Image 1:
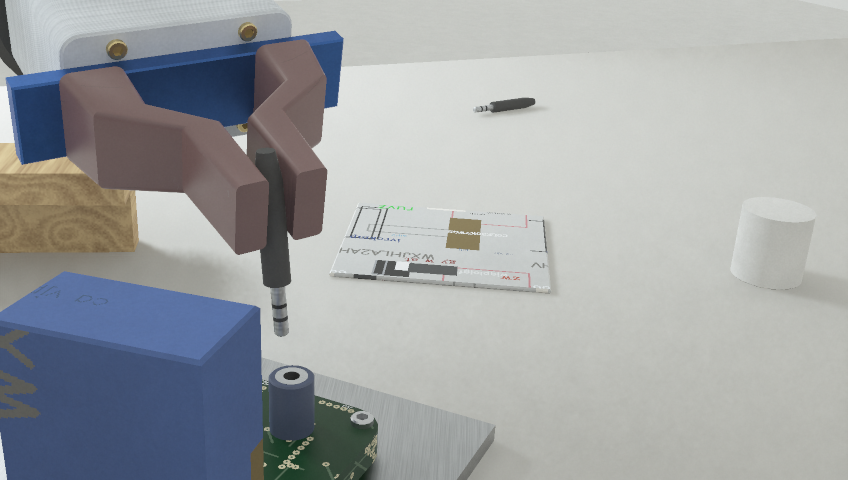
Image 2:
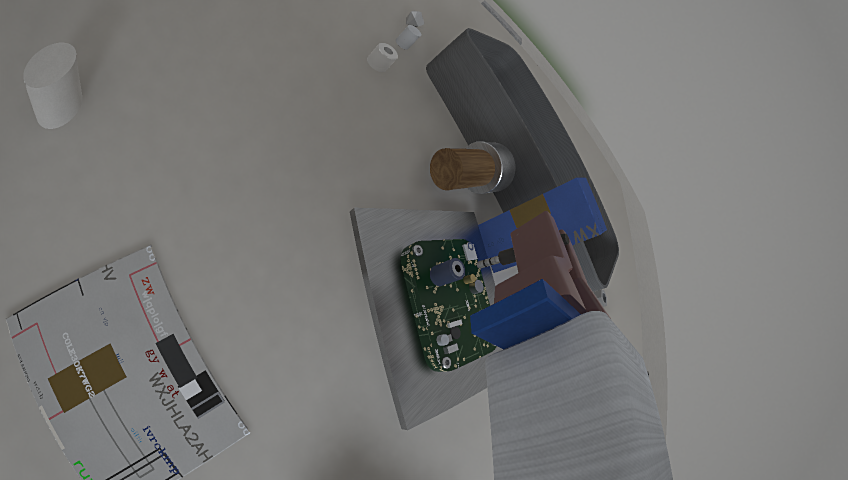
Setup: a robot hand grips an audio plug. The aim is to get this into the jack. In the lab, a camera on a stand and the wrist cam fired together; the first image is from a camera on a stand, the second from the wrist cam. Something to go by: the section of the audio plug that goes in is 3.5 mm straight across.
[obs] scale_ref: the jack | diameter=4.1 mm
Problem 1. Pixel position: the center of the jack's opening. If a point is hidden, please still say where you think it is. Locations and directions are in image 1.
[291, 376]

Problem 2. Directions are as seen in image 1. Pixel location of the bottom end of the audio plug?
[281, 334]

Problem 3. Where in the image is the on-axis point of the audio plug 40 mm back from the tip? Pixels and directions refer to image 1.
[267, 177]

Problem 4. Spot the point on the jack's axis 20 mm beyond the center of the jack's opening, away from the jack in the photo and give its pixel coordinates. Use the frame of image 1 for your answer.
[291, 302]

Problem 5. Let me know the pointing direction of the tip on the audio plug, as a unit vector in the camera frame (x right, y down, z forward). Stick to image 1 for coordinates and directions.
[0.02, 0.92, 0.40]

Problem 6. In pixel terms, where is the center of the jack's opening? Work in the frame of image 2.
[457, 268]

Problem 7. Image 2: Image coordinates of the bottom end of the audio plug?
[478, 265]

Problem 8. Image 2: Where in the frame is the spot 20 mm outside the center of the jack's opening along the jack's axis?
[488, 256]

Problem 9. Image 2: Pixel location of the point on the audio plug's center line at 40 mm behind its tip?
[553, 242]

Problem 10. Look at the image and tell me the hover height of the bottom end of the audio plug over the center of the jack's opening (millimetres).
11.7 mm

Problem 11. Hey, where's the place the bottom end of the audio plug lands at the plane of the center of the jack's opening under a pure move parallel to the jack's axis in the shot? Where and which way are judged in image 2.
[460, 271]

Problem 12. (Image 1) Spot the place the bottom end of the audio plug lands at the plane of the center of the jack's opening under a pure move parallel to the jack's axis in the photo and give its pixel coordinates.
[282, 376]

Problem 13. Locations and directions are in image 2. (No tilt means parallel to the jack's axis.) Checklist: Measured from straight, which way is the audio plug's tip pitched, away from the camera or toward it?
The tip is pitched 2° toward the camera.

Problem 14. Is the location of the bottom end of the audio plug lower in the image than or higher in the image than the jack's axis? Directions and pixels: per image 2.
lower

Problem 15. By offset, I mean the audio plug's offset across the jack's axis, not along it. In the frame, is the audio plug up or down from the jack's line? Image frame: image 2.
It's down from the line in the frame.

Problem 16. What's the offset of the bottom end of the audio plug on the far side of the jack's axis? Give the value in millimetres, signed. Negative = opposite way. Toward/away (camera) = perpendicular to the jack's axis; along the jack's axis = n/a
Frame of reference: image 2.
1.1

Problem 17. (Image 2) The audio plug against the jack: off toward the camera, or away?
away

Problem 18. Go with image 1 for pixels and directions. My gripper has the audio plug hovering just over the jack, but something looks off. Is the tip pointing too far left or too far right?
Too far right.

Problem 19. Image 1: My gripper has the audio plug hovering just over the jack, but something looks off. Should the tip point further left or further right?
Further left.
